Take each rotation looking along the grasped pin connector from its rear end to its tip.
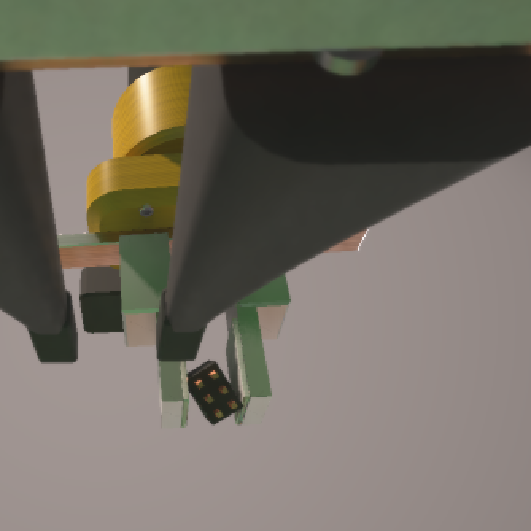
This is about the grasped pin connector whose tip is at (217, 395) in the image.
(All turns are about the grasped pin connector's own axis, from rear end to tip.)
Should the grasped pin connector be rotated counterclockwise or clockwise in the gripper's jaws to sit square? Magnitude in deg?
Counterclockwise, 29°
